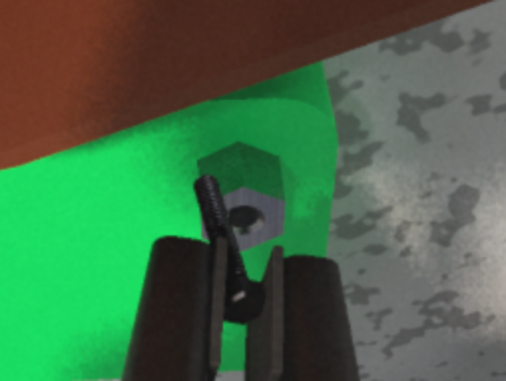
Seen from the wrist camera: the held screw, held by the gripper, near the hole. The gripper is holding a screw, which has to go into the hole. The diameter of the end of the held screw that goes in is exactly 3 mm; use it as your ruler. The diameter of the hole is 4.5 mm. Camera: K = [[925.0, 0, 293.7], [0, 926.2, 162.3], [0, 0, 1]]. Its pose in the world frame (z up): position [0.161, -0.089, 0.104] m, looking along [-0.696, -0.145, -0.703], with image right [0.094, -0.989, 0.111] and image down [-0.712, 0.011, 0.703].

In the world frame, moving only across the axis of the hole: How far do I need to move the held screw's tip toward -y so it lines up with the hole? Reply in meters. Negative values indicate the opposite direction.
0.0056
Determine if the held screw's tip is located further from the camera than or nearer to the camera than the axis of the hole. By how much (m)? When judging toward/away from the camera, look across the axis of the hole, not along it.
Nearer, 0.0137 m
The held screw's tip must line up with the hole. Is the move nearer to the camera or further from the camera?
Further
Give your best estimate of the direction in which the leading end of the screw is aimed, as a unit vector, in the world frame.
[-0.05, 0.16, -0.99]
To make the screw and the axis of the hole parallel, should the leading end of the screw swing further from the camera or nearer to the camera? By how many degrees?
Nearer, 2 degrees
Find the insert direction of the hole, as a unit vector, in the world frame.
[0.00, 0.00, -1.00]
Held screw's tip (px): (205, 183)
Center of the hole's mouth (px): (242, 220)
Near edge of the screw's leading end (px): (204, 174)
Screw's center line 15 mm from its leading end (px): (234, 279)
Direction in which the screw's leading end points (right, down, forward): [-0.27, -0.66, 0.70]
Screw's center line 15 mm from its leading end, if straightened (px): (211, 286)
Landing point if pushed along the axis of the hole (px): (202, 148)
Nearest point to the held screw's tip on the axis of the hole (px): (246, 255)
